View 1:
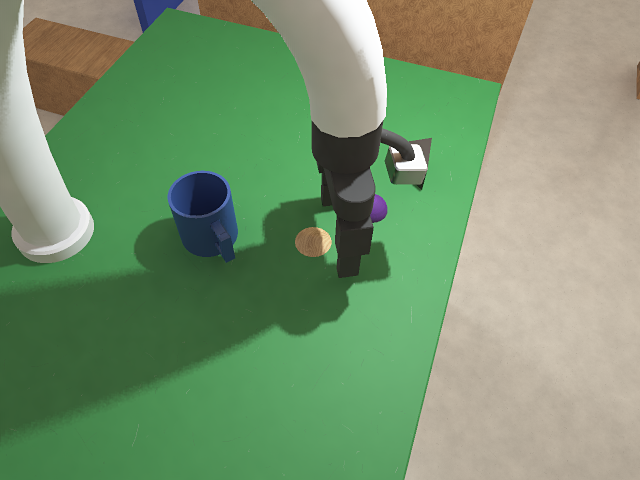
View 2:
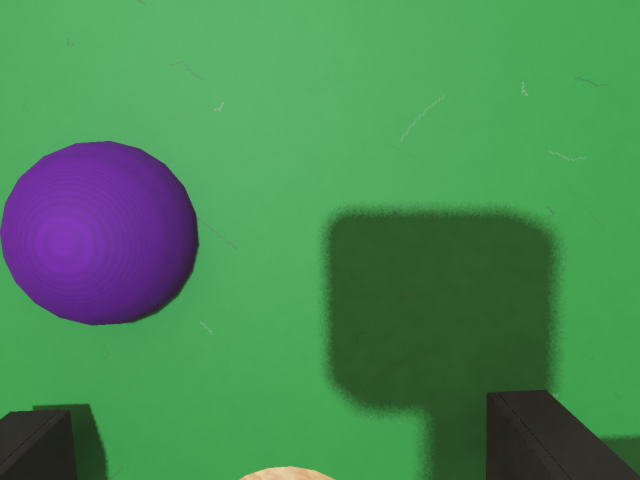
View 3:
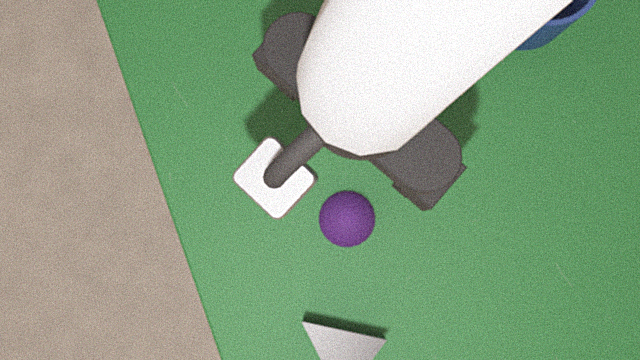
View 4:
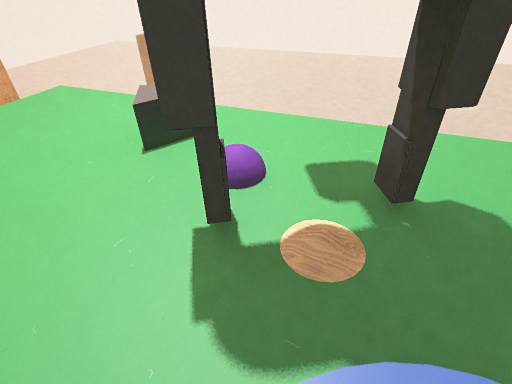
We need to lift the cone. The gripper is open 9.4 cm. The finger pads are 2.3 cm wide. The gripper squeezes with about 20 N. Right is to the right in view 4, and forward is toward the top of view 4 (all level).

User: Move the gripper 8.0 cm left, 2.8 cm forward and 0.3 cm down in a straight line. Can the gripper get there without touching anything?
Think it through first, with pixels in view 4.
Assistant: Path of the gripper's tip: (308, 200) to (186, 180)
Height above the table: 0.8 cm to 0.5 cm
After 7.6 cm, a finger hits the dome at (263, 166).
Answer: No.
